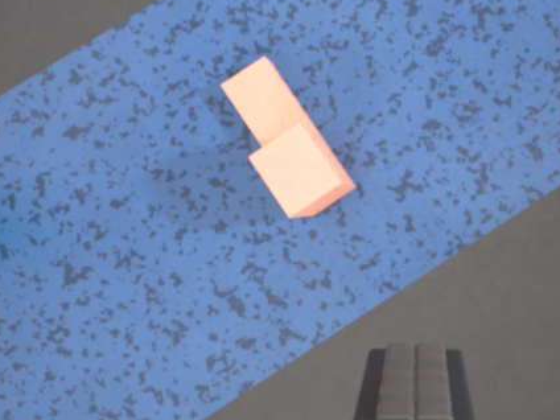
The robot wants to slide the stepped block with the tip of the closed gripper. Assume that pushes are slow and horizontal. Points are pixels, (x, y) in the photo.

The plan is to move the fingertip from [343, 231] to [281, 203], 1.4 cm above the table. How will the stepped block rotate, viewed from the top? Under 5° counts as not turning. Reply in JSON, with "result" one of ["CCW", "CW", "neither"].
{"result": "CW"}
